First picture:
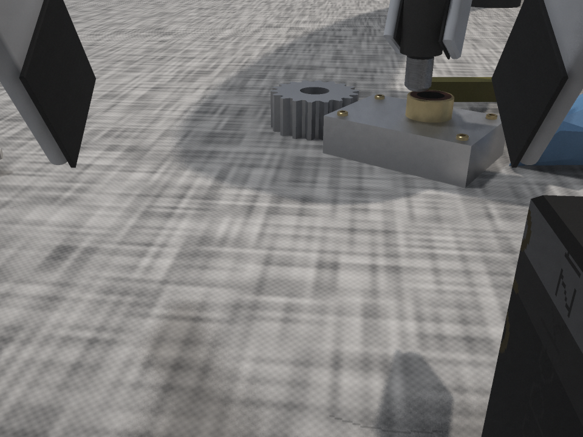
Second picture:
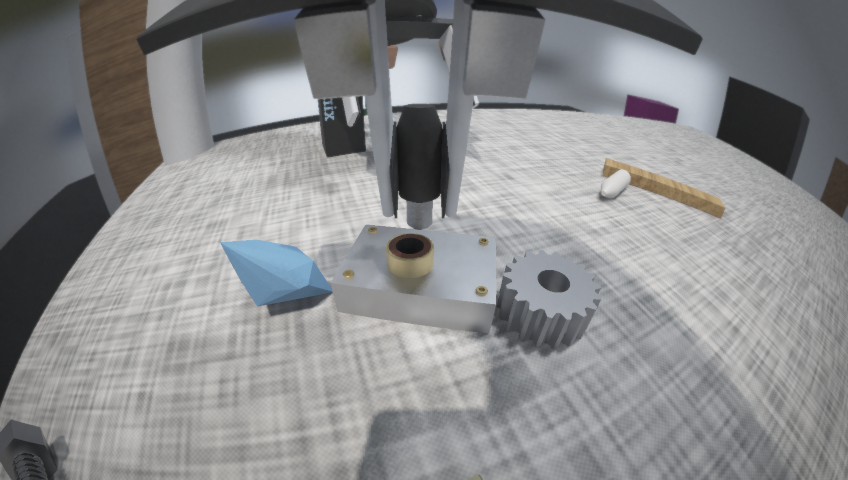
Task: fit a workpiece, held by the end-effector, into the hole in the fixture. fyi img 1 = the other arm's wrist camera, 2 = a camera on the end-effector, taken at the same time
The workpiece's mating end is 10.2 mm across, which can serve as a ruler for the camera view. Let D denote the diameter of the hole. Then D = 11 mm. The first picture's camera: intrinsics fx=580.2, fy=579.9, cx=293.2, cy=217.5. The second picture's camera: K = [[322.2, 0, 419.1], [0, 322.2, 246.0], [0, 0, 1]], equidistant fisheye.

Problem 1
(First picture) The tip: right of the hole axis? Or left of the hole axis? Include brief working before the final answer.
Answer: Tip at (417, 89), hole at (430, 95)
Gap along the axis ≈ 3.9 mm
Pushed straight in, it lands at (416, 99)
Its miss has a component of 13.9 px left
Scale that way ≈ 2.58 px/mm
Offset = 13.9 / 2.58 = 5.4 mm
Answer: left

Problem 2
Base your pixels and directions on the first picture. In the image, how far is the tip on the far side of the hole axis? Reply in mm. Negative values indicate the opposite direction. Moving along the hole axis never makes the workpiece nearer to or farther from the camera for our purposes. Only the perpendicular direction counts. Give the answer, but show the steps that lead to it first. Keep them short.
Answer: The first picture: tip at (417, 89), hole at (430, 95)
The second picture: tip at (419, 225), hole at (409, 245)
Let g be the gap along the axis, d the offset away from the first picture's camera, and s the offset to the right in the first picture
s ≈ -5.4 mm
In the first picture it looks 1.9 mm out along the axis: 0.97 g + 0.24 d = 1.9
In the second picture it looks 8.0 mm out along the axis: 0.82 g - 0.57 d - 0.1 s = 8.0
Solving: g = 3.8 mm, d = -7.6 mm
Answer: -7.6
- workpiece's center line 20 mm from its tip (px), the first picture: (422, 36)
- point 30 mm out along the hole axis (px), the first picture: (439, 16)
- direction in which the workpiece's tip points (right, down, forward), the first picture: [0.00, 0.88, 0.47]
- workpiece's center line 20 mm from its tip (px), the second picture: (419, 178)
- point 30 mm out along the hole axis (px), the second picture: (408, 172)
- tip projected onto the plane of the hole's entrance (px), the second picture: (419, 233)

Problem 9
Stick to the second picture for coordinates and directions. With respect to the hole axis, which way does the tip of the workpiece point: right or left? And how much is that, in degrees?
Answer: 0°
